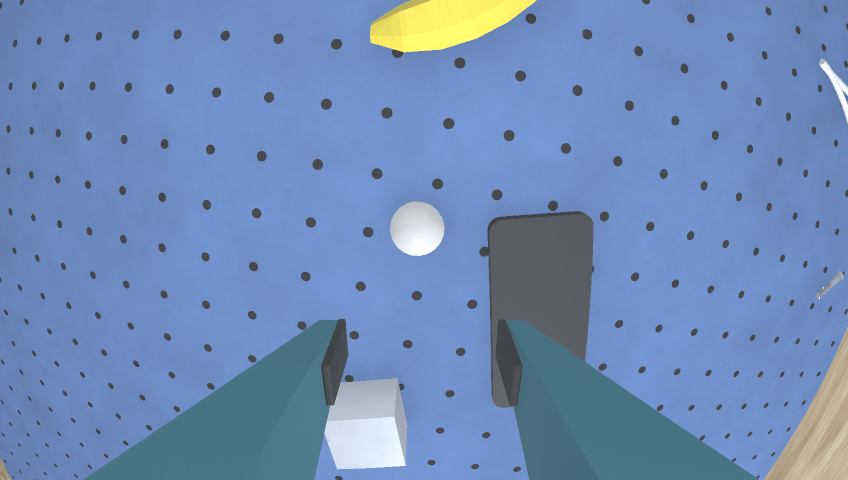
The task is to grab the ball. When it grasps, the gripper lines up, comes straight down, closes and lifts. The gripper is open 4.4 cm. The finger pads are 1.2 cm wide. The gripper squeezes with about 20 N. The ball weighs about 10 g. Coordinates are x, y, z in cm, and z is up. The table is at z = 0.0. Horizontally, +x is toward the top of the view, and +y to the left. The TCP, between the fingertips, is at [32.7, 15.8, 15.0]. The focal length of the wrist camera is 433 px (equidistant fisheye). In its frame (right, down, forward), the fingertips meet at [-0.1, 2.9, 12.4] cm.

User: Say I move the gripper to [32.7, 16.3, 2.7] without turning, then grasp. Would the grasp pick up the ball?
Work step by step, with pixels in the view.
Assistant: Open fingertips: [374, 230] and [452, 230]
Their height above the table: 2.7 cm
Way in: clear.
The fingers overlap it by 0.5 cm from their tips.
They meet a corner or a slope.
That's too steep for friction to hold.
Answer: No
